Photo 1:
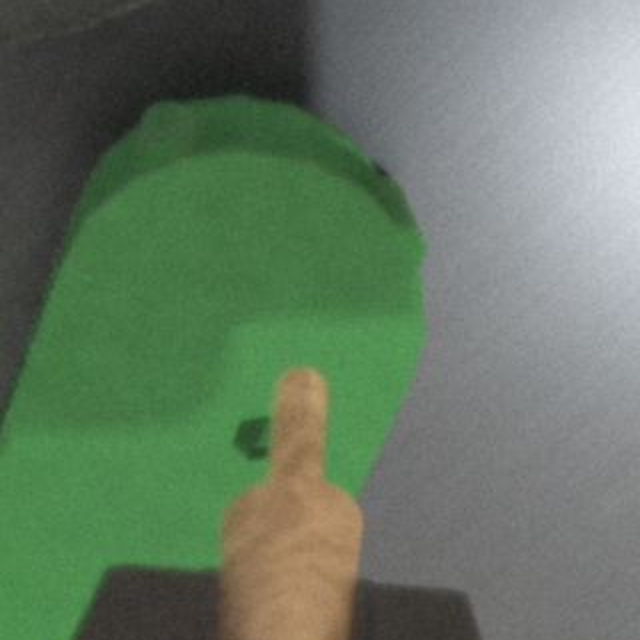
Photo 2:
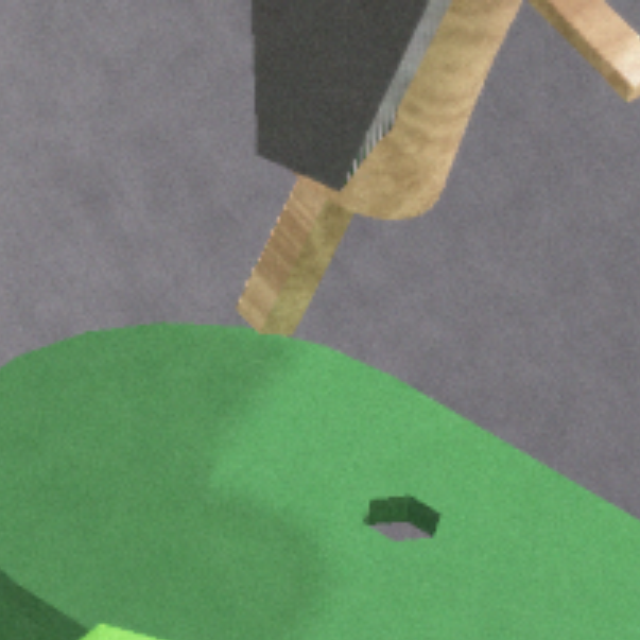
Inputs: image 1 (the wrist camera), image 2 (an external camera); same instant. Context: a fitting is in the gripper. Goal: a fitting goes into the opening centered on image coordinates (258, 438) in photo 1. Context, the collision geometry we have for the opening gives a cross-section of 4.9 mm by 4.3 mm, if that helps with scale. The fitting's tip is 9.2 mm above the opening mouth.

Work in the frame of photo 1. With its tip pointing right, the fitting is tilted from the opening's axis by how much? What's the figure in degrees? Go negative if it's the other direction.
+9
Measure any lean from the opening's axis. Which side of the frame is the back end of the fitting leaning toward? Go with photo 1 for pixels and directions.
Left
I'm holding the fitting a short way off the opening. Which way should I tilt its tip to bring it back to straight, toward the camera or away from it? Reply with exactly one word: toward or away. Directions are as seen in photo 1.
away
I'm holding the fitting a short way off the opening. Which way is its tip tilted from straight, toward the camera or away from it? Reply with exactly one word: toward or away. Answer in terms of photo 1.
toward
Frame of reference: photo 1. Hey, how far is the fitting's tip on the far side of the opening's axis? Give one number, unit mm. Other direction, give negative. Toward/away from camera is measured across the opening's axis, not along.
-10.2
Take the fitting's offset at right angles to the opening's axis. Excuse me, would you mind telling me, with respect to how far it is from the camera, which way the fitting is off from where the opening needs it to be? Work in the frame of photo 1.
Too near the camera
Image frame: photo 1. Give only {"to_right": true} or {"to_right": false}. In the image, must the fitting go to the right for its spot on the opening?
{"to_right": false}
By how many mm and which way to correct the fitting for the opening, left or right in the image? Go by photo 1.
4.1 mm left
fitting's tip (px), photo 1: [300, 383]
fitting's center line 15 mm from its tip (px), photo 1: [289, 533]
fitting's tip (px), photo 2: [268, 311]
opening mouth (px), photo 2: [402, 518]
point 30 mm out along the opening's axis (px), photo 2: [465, 74]
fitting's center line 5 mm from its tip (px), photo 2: [296, 255]
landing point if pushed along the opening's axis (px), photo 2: [253, 440]
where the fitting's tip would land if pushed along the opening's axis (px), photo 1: [293, 332]
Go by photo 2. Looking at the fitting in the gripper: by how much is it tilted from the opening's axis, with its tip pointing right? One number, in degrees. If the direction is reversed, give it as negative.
-14
